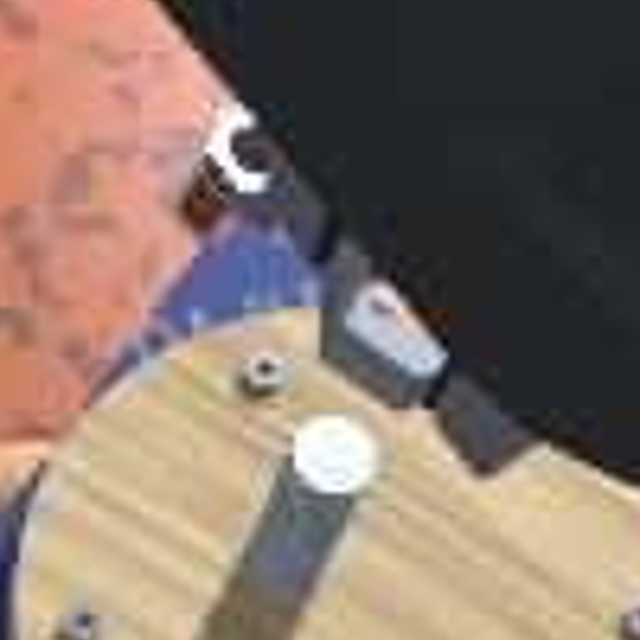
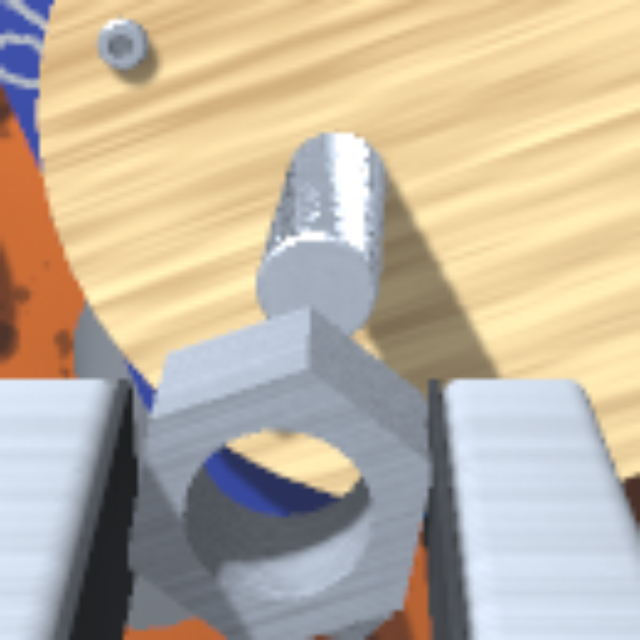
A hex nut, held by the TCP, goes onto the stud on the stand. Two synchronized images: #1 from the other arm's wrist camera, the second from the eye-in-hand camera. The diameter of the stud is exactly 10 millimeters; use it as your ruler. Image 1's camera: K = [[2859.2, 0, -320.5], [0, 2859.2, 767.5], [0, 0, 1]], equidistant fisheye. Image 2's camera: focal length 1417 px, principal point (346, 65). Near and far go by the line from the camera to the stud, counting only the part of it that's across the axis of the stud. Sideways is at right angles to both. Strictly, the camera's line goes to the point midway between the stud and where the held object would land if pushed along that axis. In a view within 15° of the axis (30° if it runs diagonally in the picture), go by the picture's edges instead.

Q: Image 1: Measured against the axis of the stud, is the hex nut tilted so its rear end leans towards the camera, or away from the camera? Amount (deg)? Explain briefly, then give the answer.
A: If it were straight, the hex nut would be seen about 33° from end-on
It's seen about 31° from end-on
Its rear end leans 33 - 31 = 2° towards the camera, so its leading end points away from the camera
So: 2 degrees towards
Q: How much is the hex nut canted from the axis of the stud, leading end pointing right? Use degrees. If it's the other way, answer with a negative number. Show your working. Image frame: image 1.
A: Leading end at (397, 331)
10 mm back along its center line: (424, 283)
If it were straight, that would be at (421, 279)
The difference has a component of 4.8 px right
At about 10.56 px/mm, that's 4.8 / 10.56 = 0.5 mm
Its rear end leans asin(0.5 / 10) = 3° that way, so its leading end points left
So: -3
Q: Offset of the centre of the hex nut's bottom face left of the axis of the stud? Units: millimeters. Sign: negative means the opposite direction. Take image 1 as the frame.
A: -0.4
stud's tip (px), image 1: (334, 455)
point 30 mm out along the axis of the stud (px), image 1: (400, 314)
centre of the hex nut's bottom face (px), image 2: (284, 439)
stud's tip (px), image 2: (316, 291)
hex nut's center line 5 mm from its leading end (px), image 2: (281, 483)
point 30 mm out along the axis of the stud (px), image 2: (280, 497)
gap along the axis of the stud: 25.4 mm
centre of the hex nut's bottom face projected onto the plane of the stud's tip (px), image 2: (314, 277)
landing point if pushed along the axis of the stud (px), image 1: (341, 448)
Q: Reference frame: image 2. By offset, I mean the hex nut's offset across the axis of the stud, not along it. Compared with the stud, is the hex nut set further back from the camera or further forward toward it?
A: Further forward
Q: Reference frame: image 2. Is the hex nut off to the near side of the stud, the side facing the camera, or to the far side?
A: near
